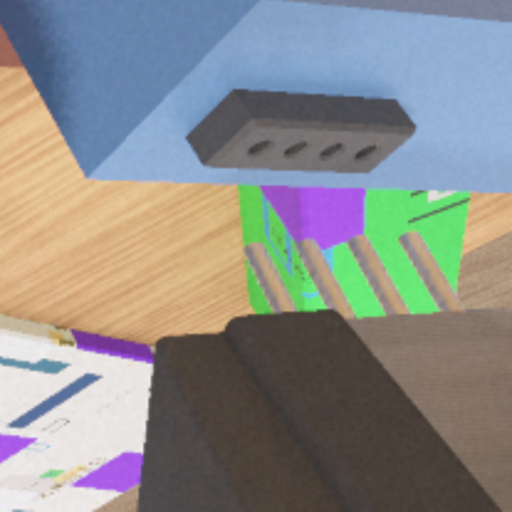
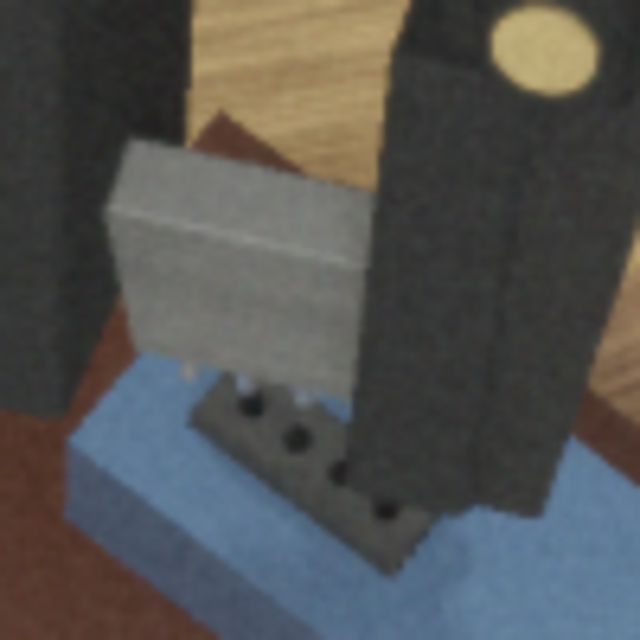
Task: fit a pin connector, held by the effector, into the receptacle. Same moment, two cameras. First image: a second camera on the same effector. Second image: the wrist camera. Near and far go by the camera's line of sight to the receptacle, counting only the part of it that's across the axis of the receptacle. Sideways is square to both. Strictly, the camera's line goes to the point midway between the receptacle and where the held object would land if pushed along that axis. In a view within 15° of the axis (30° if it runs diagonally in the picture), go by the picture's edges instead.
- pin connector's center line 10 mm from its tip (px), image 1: (409, 385)
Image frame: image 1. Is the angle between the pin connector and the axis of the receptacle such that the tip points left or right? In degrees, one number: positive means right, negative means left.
5.0
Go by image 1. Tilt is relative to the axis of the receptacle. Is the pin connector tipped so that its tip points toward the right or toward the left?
Its tip points toward the right.
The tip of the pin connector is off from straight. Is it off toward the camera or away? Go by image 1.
away
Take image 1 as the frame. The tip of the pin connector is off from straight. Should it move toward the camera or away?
toward
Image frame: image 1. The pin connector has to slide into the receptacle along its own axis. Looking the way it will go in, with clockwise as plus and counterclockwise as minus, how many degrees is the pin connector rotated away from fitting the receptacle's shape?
-22.0°
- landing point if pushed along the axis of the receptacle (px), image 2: (266, 423)
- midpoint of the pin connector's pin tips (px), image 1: (331, 242)
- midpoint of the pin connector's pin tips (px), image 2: (276, 389)
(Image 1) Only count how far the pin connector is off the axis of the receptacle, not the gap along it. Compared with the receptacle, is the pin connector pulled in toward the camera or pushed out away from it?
Pulled in
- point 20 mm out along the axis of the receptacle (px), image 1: (508, 428)
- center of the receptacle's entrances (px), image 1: (314, 151)
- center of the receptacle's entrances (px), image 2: (320, 455)
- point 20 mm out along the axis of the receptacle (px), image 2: (355, 355)
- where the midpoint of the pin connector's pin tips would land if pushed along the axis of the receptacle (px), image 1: (271, 153)
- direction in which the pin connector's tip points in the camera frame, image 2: [-0.01, 0.28, 0.96]
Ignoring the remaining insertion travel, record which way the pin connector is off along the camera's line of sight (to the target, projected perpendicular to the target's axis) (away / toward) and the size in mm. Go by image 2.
Away, 0.9 mm
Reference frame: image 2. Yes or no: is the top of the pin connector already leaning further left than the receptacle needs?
yes
